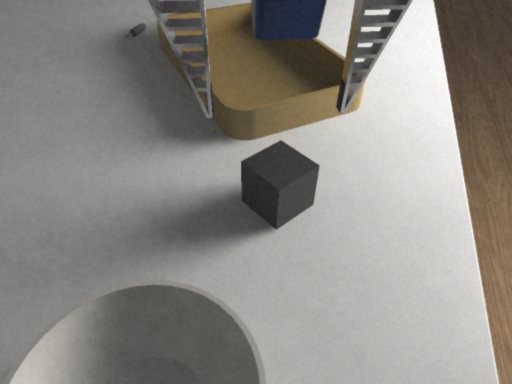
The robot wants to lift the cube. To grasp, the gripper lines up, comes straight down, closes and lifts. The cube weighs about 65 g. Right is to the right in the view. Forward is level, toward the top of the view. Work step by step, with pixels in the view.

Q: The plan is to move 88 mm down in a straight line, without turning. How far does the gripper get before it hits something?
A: Path of the gripper's tip: (276, 112) to (271, 198)
Height above the table: 73 mm to -15 mm
After 73 mm, a finger hits the table at (325, 186).
Answer: About 73 mm
